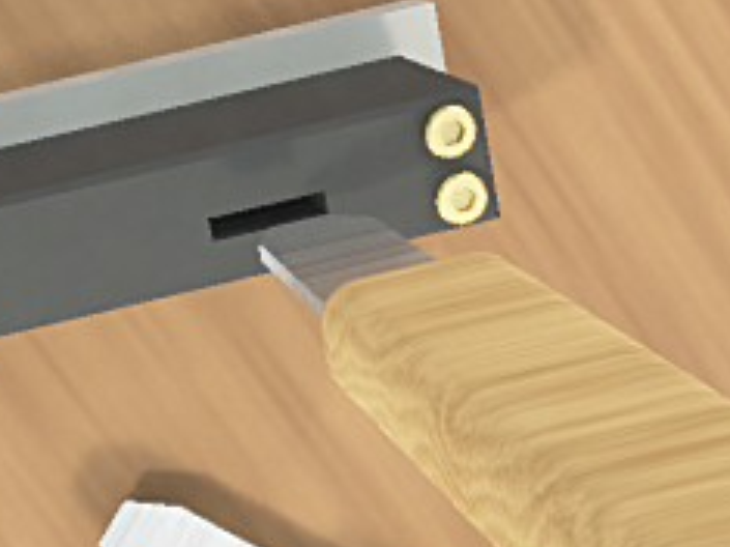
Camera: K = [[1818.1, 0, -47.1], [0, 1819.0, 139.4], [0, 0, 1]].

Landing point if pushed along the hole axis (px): (288, 214)
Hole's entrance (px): (268, 216)
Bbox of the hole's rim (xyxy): [208, 191, 328, 242]
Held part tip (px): (300, 225)
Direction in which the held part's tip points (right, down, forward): [-0.08, -0.17, 0.98]
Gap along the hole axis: 6.1 mm

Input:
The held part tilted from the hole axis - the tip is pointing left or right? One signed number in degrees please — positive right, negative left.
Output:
0
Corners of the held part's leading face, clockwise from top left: (269, 227), (329, 213), (331, 222), (271, 236)

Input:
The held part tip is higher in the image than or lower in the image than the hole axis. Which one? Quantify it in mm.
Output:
0.2 mm higher

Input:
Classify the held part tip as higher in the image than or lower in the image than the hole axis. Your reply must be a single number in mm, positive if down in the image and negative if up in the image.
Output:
-0.2
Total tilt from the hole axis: 0°
